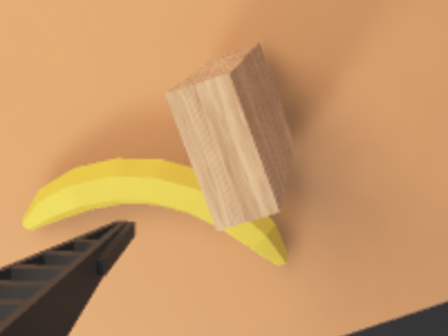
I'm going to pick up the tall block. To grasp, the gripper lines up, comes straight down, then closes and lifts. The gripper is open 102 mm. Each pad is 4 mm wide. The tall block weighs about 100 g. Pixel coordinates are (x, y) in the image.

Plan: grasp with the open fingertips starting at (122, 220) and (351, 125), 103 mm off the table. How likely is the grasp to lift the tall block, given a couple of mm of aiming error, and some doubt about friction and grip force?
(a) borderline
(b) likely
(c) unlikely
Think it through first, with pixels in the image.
Way in: clear.
Between the pads: nothing. They close 3 mm short of it.
Answer: c
